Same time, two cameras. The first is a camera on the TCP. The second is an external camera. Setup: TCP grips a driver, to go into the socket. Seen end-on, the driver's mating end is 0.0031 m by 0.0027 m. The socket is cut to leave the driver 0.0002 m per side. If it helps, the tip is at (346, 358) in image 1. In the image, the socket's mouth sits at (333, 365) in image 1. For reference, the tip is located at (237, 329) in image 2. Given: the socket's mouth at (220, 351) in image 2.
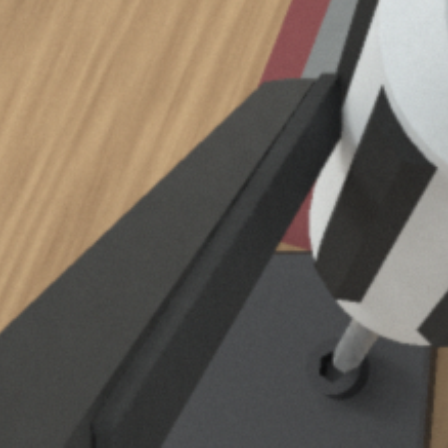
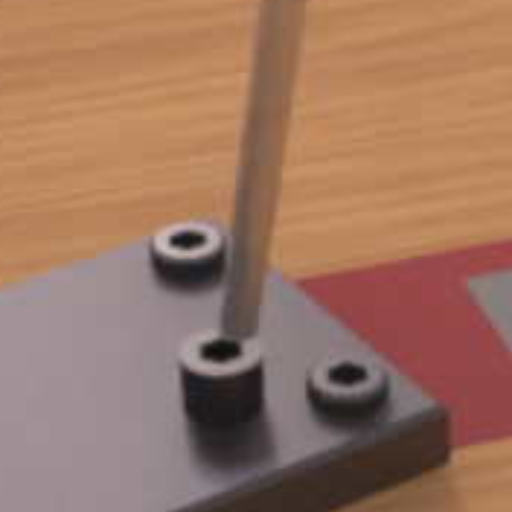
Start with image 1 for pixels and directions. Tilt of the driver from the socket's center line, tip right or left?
Left
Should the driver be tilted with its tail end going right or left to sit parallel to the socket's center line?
Left
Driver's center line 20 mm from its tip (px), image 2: (265, 131)
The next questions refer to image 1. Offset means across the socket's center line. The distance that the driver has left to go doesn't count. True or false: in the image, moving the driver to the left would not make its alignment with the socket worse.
True
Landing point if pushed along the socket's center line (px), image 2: (239, 361)
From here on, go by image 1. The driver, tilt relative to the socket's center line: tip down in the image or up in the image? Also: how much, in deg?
1° up
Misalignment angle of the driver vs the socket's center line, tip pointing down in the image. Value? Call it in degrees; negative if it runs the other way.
-1
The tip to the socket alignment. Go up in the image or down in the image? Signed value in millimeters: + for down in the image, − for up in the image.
0.4
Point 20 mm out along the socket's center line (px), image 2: (207, 113)
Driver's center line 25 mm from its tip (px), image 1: (365, 328)
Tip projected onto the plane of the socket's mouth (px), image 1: (351, 362)
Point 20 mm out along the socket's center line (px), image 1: (292, 340)
